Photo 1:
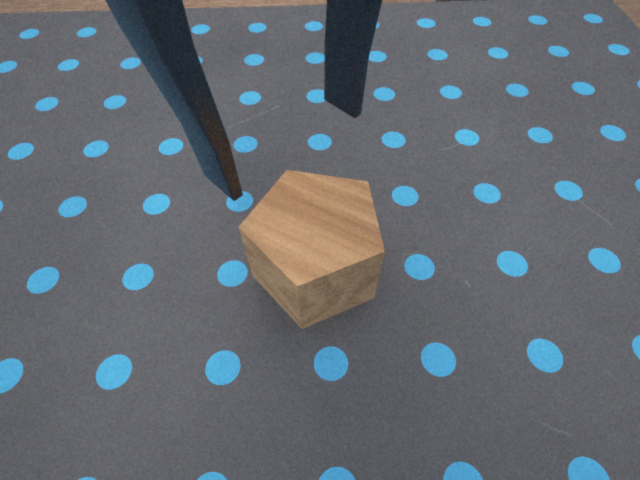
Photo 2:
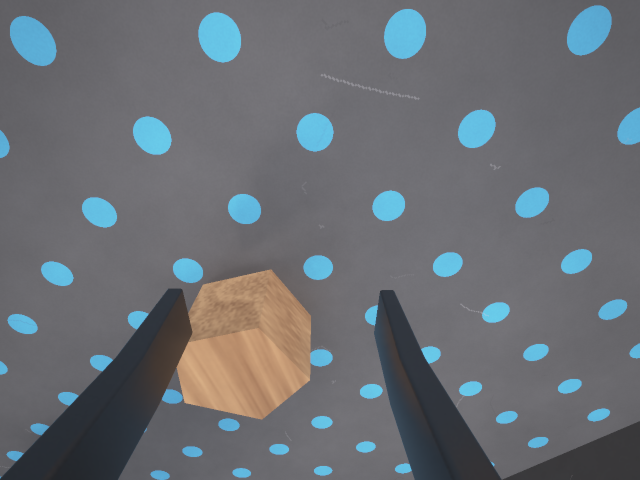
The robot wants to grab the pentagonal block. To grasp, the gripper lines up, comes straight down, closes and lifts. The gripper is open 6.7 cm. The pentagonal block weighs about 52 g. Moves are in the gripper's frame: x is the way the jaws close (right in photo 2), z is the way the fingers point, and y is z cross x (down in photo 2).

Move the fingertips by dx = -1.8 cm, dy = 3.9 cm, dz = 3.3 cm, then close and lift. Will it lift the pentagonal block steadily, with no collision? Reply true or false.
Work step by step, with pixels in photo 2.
Open fingertips: (189, 326) and (322, 326)
Their height above the table: 0.9 cm
Way in: clear.
The fingers overlap it by 3.0 cm from their tips.
Width at the pads: 5.5 cm
Once gripped, the pads press on it head-on.
Weight: about 52 g
Center of mass: (246, 342), 0.2 cm horizontally from the middle of where it's gripped
The pads can hold that.
Answer: true
